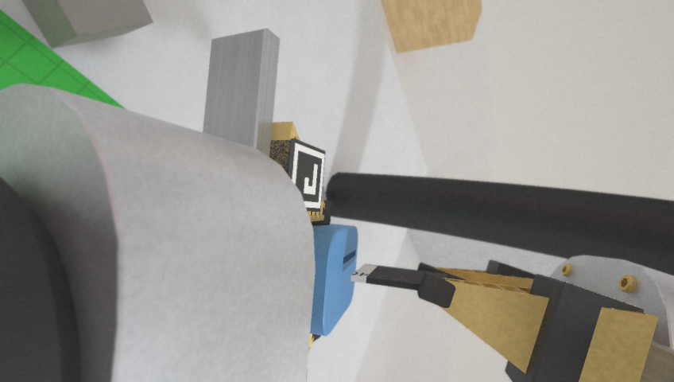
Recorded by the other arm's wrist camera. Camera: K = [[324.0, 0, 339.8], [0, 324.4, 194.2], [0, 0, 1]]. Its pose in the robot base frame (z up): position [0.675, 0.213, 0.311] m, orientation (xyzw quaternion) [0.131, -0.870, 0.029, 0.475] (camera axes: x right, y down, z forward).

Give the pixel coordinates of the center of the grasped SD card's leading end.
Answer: x=358, y=271

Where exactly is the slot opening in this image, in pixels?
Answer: x=350, y=256

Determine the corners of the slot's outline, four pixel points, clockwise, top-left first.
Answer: x=343, y=257, x=356, y=249, x=355, y=255, x=342, y=264

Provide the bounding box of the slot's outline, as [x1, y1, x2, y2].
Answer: [342, 249, 356, 264]

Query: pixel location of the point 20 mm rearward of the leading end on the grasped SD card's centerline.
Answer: x=412, y=278

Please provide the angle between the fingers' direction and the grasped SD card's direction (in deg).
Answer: 14.9 degrees

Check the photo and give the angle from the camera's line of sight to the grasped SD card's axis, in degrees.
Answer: 78.3 degrees

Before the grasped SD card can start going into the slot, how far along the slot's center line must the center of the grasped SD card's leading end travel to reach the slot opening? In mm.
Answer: 3.6 mm

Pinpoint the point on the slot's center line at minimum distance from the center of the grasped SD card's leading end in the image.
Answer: x=359, y=257

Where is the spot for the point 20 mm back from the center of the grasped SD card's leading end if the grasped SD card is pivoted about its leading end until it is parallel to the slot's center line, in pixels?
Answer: x=412, y=278

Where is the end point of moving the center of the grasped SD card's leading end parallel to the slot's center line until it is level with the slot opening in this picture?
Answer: x=348, y=270

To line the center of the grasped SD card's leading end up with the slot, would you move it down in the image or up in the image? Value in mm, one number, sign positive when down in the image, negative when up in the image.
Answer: -5.2

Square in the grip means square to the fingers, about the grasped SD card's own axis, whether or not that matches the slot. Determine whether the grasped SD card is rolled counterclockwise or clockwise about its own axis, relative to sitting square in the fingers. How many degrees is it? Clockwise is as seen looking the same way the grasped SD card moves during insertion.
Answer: Counterclockwise, 4.4 degrees

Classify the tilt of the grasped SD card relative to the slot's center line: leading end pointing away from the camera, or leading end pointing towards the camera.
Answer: Away

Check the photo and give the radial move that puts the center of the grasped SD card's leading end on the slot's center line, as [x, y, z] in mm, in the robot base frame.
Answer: [0.3, -5.1, -0.4]

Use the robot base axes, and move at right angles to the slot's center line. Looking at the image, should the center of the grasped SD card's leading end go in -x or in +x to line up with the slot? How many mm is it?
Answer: +x, 0.3 mm

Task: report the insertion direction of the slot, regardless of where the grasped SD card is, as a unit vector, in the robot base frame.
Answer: [0.33, 0.09, -0.94]

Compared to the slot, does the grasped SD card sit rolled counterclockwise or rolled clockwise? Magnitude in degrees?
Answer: Counterclockwise, 0.6 degrees

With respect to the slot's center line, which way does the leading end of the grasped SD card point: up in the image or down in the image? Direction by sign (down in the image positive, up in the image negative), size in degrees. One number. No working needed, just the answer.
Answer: -0.3
